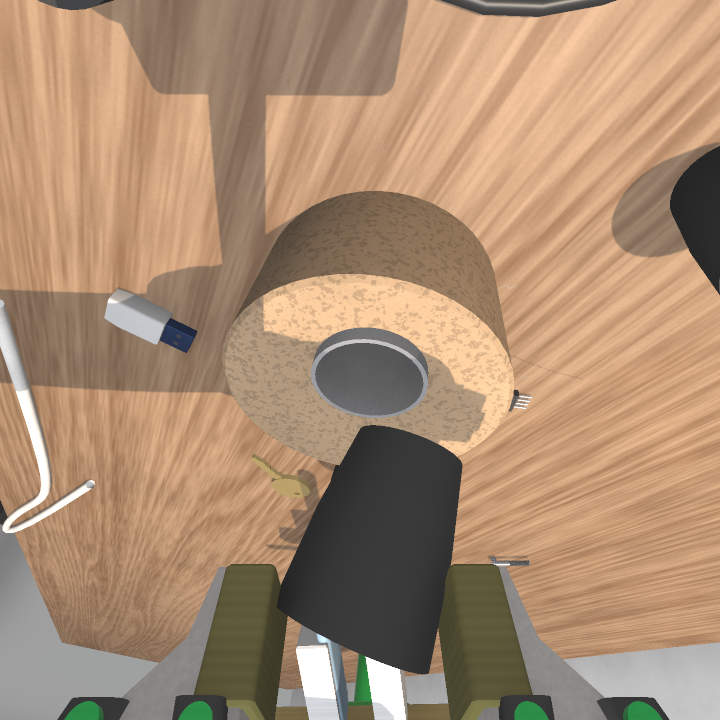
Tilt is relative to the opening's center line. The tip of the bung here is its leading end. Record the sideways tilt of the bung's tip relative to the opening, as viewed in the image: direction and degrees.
Right, 14°
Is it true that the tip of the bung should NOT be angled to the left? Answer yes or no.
no
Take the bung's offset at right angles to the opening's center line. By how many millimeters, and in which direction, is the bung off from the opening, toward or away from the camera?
3.4 mm toward the camera
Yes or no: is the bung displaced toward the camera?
Yes
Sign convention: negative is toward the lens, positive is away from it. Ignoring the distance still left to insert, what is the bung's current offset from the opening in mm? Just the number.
-3.4
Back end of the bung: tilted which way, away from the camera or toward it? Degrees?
Away from the camera, 17°
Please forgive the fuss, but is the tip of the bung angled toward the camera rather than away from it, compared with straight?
Yes
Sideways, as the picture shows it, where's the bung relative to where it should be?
Too far right
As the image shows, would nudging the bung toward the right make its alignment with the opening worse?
Yes
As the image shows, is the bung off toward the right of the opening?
Yes
